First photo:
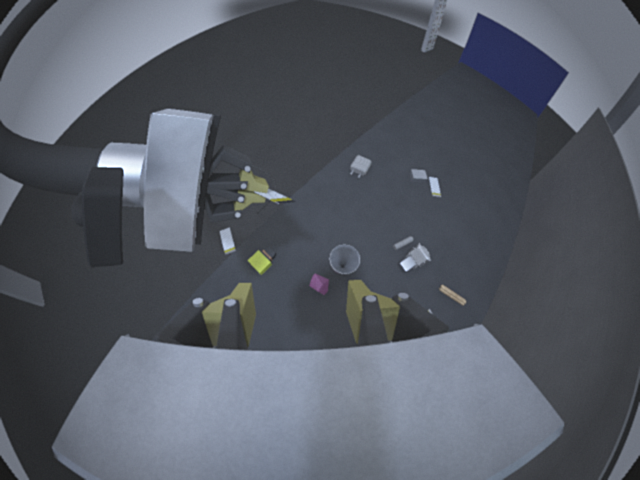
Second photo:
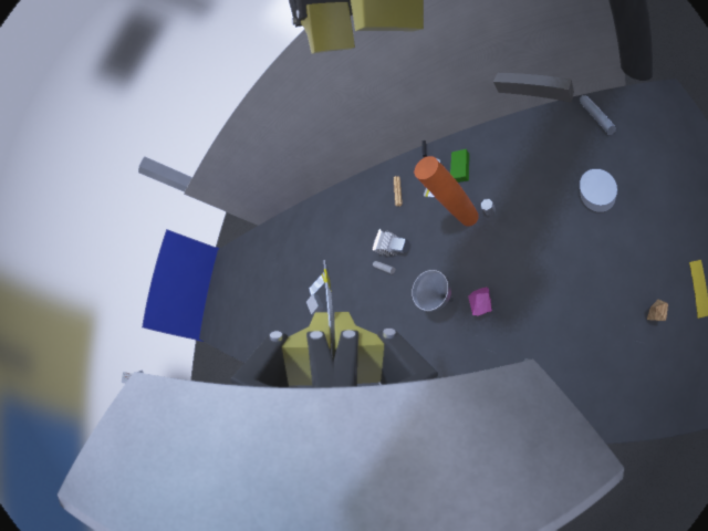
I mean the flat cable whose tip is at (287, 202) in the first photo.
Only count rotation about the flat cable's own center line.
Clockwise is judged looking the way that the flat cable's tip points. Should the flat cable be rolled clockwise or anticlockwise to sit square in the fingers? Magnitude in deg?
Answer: 4° clockwise
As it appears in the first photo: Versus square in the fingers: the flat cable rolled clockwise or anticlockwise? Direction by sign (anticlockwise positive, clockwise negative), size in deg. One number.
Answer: -4
